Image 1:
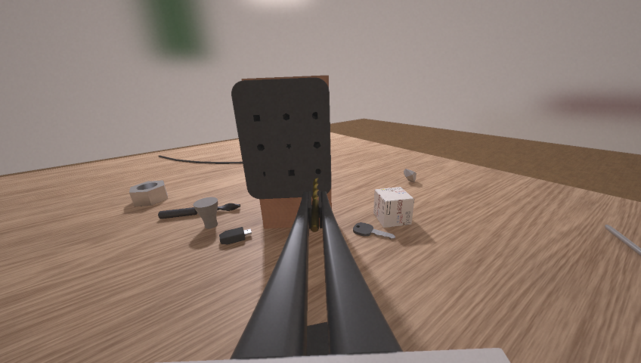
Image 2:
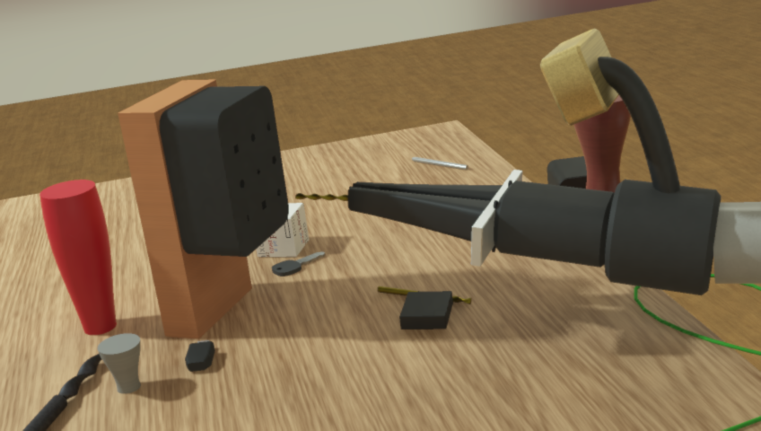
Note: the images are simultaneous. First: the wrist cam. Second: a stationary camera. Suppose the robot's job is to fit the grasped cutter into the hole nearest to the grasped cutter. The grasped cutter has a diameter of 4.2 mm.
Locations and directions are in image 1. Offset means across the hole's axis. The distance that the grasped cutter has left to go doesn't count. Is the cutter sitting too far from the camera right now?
Yes

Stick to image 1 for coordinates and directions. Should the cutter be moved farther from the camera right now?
No

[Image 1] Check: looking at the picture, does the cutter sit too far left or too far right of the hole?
Too far left

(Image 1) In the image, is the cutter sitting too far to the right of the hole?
No
